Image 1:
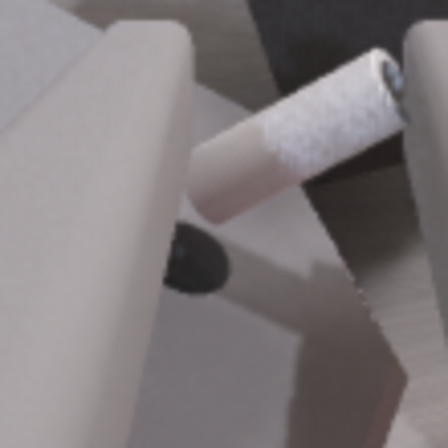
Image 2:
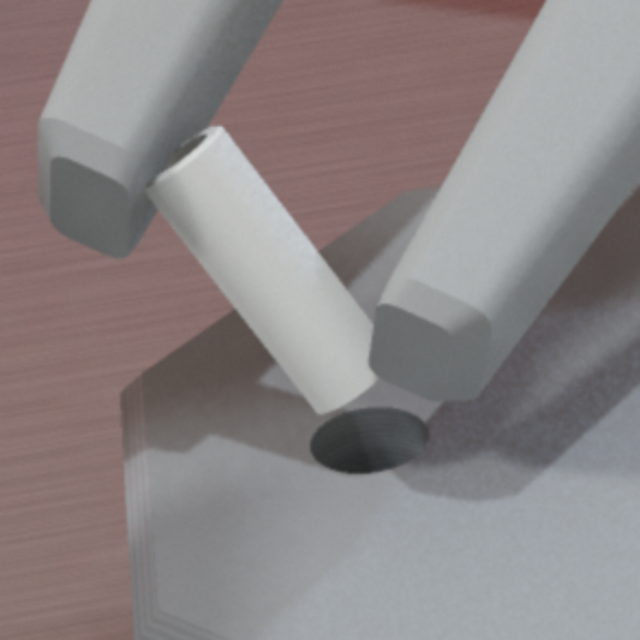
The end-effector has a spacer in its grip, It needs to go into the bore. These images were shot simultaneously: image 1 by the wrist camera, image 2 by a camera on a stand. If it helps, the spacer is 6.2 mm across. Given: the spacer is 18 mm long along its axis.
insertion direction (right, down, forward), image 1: [-0.37, 0.80, 0.47]

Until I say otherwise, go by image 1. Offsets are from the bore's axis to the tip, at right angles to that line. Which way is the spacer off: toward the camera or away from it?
Away from the camera, 2 mm.

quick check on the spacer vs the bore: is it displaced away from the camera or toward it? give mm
away from the camera, 2 mm
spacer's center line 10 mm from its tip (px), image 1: [306, 133]
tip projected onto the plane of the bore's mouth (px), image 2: [367, 456]
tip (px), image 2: [355, 382]
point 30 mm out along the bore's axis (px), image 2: [308, 30]
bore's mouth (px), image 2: [369, 440]
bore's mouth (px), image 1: [185, 257]
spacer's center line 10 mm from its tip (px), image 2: [260, 259]

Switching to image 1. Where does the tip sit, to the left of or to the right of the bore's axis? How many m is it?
0.001 m left

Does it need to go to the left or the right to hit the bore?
right
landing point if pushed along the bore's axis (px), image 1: [179, 238]
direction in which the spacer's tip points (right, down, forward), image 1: [-0.81, 0.49, 0.32]
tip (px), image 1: [203, 188]
